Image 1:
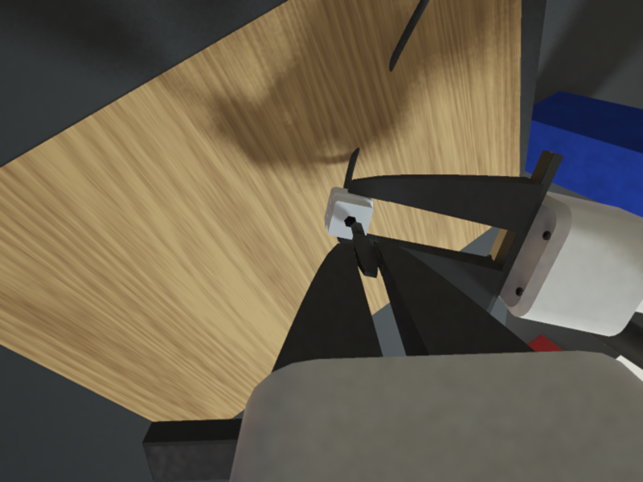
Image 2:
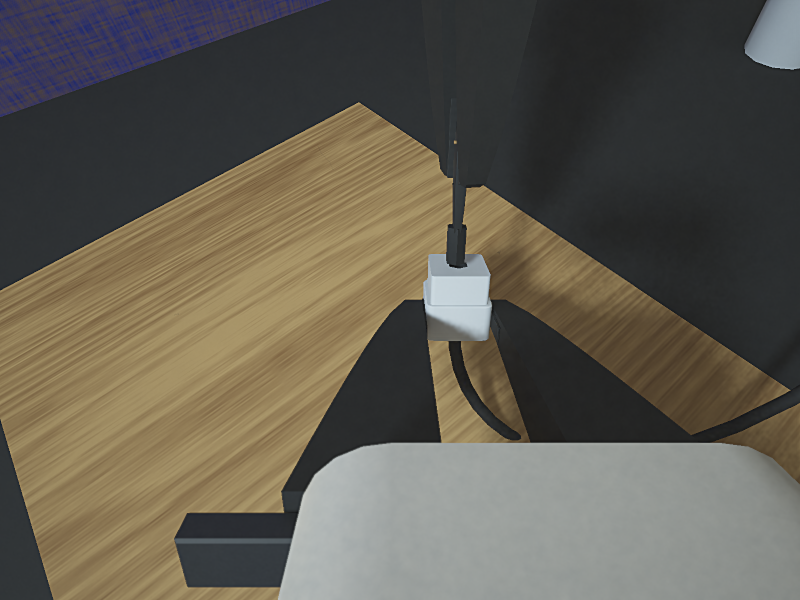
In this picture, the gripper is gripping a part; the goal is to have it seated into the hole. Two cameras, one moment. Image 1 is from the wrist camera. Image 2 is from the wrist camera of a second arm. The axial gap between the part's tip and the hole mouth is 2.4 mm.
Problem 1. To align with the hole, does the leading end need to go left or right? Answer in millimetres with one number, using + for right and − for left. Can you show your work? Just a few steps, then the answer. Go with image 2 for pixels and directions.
Leading end at [455, 262], hole at [457, 264]
Gap along the axis ≈ 2.4 mm
Pushed straight in, it lands at [454, 268]
Its miss has a component of 3.0 px left
Scale that way ≈ 2.93 px/mm
Offset = 3.0 / 2.93 = 1.0 mm
=> +1.0
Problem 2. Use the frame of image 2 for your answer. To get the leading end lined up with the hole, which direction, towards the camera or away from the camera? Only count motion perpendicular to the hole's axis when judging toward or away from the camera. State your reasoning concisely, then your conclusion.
Image 2: leading end at [455, 262], hole at [457, 264]
Image 1: leading end at [356, 227], hole at [350, 221]
Let g be the gap along the axis, d the offset away from image 2's camera, and s the offset to the right in image 2
s ≈ -1.0 mm
In image 2 it looks 0.8 mm out along the axis: 0.93 g + 0.37 d = 0.8
In image 1 it looks 2.4 mm across the axis (right is positive): -0.82 d + 0.58 s = 2.4
Solving: g = 2.3 mm, d = -3.6 mm
=> Away
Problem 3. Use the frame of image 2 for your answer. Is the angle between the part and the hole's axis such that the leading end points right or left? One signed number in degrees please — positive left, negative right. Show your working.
Leading end at [455, 262]
20 mm back along its center line: [458, 203]
If it were straight, that would be at [458, 203]
The difference has a component of 0.0 px right
At about 3.17 px/mm, that's 0.0 / 3.17 = 0.0 mm
Its tail end leans asin(0.0 / 20) = 0° that way
=> 0
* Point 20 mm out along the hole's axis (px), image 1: [354, 236]
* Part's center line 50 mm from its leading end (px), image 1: [369, 271]
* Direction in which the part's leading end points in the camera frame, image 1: [-0.02, -0.39, 0.92]
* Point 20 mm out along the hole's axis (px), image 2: [461, 207]
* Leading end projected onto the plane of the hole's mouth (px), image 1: [356, 225]
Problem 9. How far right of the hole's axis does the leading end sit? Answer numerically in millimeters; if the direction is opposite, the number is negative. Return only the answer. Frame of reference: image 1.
+2.4
